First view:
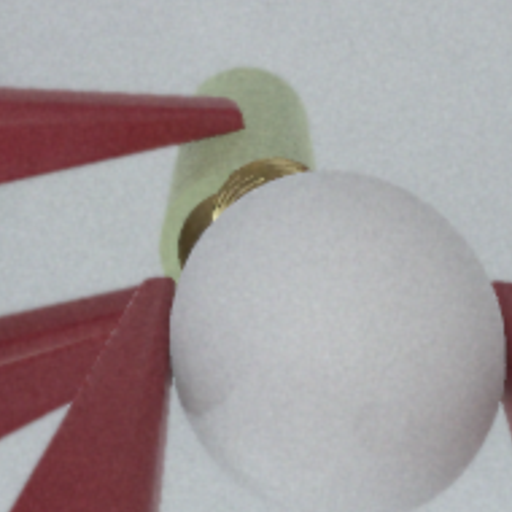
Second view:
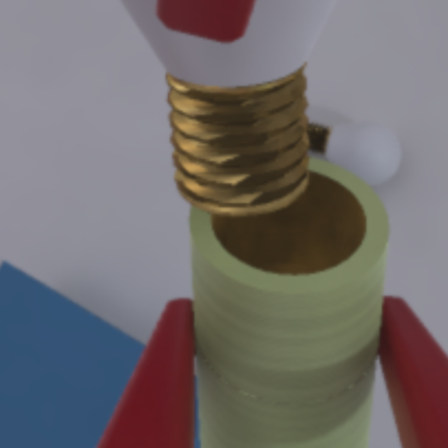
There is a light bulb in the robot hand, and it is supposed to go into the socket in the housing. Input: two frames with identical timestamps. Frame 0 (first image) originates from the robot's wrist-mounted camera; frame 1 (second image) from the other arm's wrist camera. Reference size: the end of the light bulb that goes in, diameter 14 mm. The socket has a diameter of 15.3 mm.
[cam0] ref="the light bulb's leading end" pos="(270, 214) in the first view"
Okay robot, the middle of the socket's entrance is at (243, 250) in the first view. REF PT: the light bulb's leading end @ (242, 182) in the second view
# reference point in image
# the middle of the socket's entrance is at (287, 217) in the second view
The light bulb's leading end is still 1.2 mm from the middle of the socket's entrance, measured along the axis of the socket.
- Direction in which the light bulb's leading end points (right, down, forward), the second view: [0.08, 0.94, 0.33]
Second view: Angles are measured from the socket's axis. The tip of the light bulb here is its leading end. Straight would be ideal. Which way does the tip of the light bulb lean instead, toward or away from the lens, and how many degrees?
Toward the lens, 9°
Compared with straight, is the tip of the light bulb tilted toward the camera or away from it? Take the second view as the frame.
The tip is tilted 9° toward the camera.
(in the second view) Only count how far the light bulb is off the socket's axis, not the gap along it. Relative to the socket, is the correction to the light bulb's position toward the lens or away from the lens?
Toward the lens
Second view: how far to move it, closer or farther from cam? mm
closer, 3.6 mm
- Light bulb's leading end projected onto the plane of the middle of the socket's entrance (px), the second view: (242, 191)
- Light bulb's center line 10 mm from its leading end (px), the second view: (236, 93)
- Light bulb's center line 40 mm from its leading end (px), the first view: (362, 394)
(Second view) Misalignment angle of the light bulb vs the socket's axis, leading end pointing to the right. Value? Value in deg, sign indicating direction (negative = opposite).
3
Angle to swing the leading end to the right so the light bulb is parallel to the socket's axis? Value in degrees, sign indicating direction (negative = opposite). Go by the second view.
-3
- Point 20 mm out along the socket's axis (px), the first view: (242, 342)
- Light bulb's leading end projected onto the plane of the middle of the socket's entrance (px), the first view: (270, 210)
